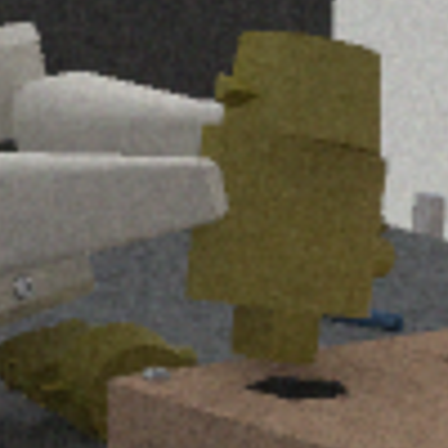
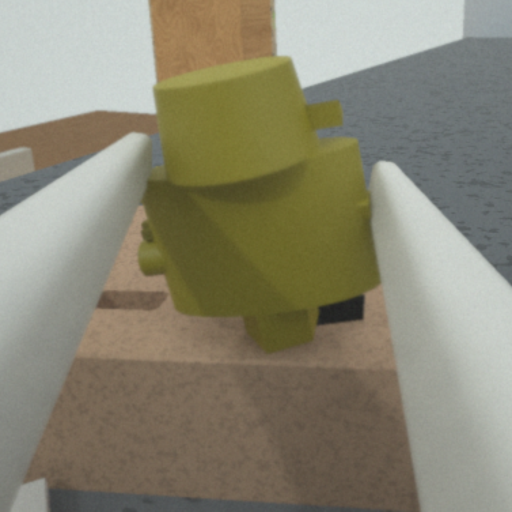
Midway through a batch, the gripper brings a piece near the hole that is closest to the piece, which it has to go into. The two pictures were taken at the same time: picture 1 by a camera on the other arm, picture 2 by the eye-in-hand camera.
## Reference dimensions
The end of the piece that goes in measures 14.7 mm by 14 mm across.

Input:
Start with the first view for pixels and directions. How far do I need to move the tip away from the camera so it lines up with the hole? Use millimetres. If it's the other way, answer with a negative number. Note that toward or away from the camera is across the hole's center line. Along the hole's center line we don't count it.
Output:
-14.6

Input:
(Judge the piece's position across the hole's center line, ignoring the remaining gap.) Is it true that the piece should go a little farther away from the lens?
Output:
No

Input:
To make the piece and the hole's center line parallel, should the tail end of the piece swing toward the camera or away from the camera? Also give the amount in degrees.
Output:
toward, 9°

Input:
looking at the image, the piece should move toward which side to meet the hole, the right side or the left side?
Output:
the right side

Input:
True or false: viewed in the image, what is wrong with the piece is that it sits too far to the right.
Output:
False

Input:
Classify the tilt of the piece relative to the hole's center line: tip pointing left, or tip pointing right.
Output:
left

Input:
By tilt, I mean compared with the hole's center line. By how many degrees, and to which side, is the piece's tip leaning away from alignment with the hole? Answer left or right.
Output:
4 degrees, left
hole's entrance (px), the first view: (299, 387)
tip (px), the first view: (274, 359)
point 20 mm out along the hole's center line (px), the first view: (304, 262)
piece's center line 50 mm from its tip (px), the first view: (310, 52)
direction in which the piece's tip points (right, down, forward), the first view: [-0.13, 0.97, 0.18]
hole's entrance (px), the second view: (328, 305)
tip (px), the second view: (285, 331)
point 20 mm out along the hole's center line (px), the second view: (327, 217)
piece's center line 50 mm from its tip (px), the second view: (223, 77)
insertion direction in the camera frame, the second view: [0.02, 0.96, 0.29]
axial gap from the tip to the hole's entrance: 1.3 mm
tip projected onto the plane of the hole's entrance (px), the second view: (285, 337)
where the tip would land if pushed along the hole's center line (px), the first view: (274, 367)
